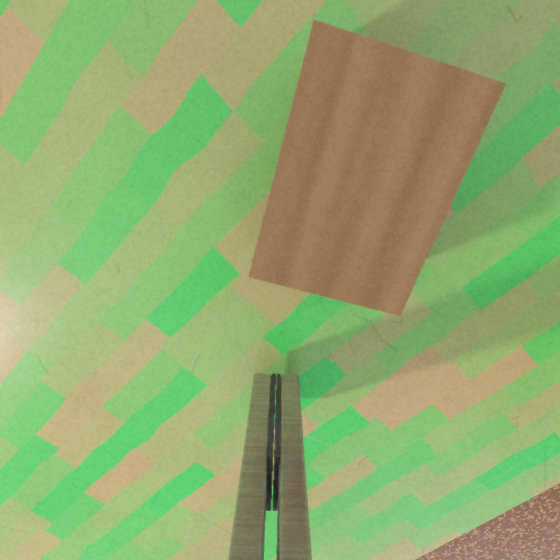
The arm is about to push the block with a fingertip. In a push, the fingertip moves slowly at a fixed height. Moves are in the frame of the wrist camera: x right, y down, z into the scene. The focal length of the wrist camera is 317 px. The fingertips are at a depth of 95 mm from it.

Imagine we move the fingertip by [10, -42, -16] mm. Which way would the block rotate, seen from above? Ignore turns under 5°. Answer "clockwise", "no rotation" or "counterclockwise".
no rotation
